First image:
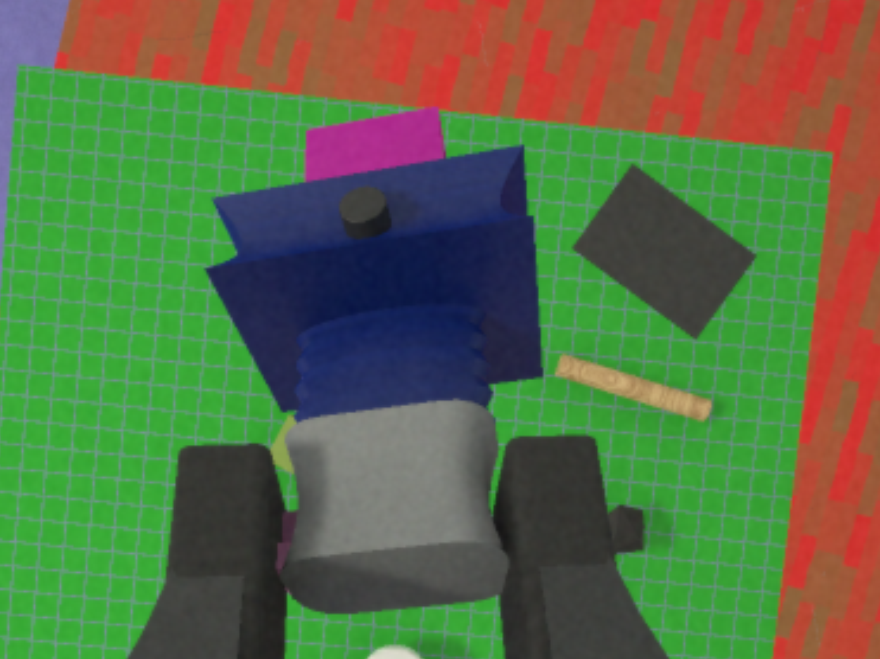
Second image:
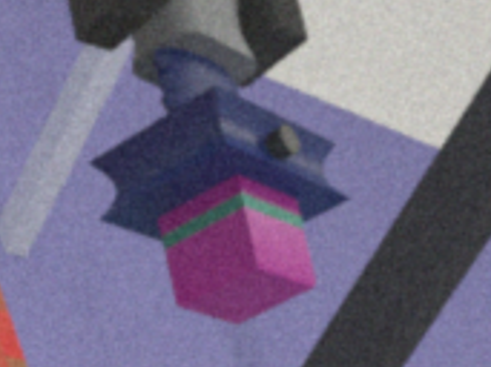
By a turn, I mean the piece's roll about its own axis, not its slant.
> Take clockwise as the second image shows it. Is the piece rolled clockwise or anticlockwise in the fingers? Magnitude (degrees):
10° clockwise

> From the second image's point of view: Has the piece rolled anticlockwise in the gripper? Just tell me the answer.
No

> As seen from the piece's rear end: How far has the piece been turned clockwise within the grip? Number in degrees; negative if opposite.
-10

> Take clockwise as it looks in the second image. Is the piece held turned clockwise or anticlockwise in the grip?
Clockwise
